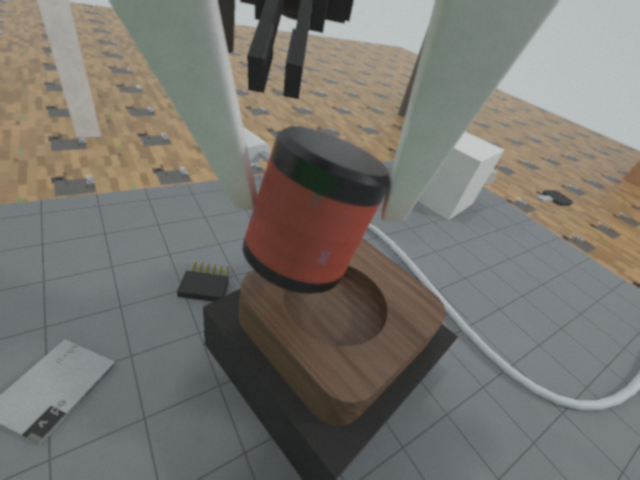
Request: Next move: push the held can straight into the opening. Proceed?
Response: Not yet. Swing the held can's back end 8° left and 11° to the near side, pivoting on its lower end. Shift the held can 19.1 mm right and 3.5 mm to the far side. Then slide it straight in.
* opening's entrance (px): (336, 298)
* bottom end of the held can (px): (291, 262)
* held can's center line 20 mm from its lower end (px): (312, 212)
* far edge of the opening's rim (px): (343, 263)
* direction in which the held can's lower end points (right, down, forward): [-0.37, 0.80, 0.47]
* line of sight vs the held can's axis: 57°
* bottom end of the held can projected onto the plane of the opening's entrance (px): (285, 292)
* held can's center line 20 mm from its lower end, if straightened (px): (301, 215)
